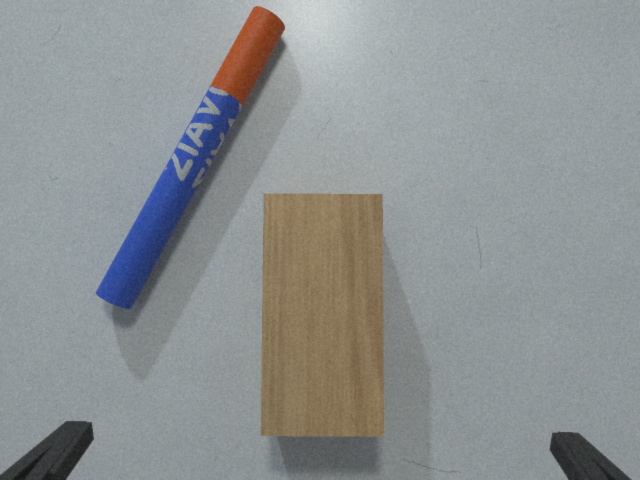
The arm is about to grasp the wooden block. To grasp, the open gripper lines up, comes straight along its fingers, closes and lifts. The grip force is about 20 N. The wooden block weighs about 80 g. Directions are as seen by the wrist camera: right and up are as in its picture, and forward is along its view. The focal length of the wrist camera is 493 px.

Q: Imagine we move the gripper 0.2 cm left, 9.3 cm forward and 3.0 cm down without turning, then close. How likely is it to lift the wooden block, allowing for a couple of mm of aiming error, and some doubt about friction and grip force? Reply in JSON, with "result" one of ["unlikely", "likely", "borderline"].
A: {"result": "borderline"}
